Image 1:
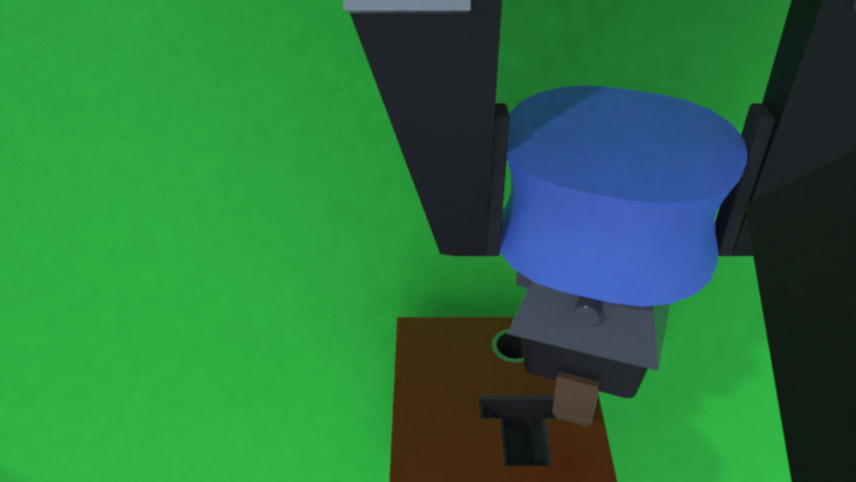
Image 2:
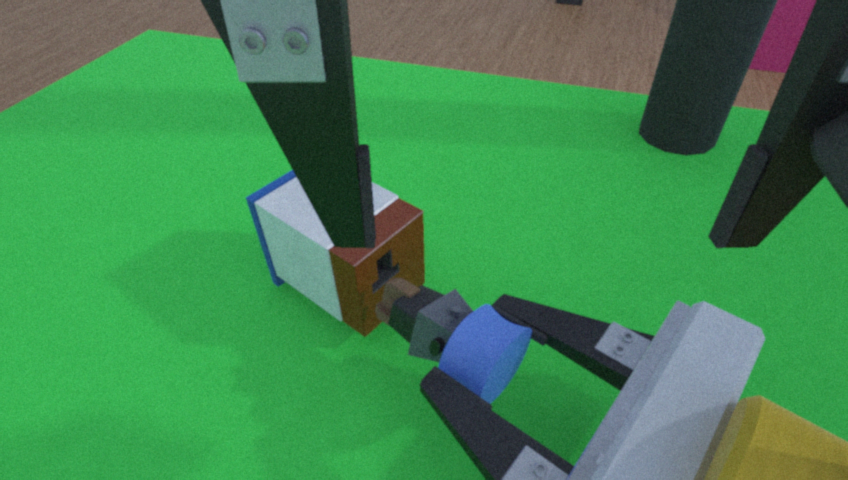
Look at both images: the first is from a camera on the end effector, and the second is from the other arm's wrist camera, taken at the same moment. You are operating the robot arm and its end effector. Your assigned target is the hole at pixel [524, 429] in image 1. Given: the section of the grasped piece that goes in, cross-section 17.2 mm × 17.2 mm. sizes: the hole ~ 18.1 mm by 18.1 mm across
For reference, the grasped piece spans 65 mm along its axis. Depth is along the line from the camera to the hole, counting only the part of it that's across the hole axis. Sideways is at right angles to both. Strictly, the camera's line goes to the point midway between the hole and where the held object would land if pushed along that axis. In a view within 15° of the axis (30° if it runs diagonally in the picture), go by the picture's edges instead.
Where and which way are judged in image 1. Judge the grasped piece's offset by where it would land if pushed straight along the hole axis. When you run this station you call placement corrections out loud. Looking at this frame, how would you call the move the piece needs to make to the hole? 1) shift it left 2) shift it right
1
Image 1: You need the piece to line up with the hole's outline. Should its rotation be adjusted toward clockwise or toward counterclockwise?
It should be adjusted toward counterclockwise.
